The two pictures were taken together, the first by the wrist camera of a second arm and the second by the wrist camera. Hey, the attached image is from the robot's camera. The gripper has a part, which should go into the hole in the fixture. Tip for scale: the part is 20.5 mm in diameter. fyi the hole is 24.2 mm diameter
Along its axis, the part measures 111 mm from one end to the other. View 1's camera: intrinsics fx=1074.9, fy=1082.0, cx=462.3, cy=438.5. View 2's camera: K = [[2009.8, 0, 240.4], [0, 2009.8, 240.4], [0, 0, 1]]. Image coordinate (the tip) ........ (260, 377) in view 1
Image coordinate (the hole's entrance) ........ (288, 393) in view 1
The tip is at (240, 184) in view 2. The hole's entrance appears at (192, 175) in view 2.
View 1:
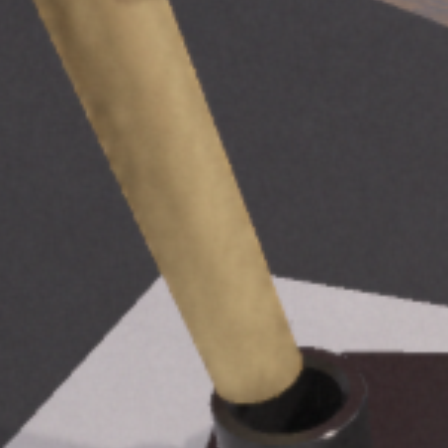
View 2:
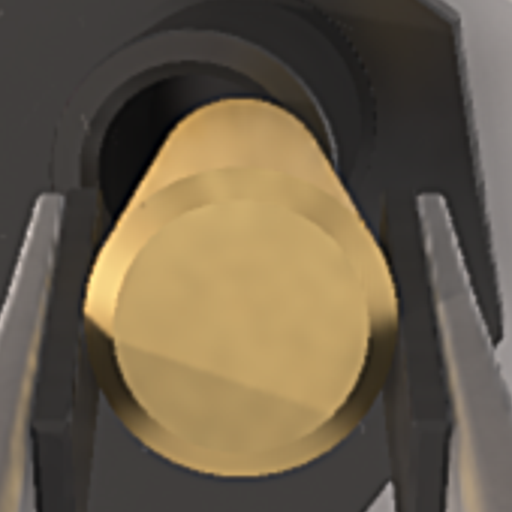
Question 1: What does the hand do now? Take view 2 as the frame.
Tilt the part's tail end 7.4° left and 6.1° down in the image, pivoting on its tip. Move the part 6 mm left. Then guide it straight in.
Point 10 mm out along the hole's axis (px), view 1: (282, 358)
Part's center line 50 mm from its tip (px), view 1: (182, 190)
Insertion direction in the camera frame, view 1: [0.02, 0.74, 0.68]
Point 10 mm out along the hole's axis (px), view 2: (179, 191)
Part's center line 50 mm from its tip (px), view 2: (240, 228)
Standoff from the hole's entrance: 3 mm
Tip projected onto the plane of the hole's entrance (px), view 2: (244, 178)
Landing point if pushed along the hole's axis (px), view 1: (262, 388)
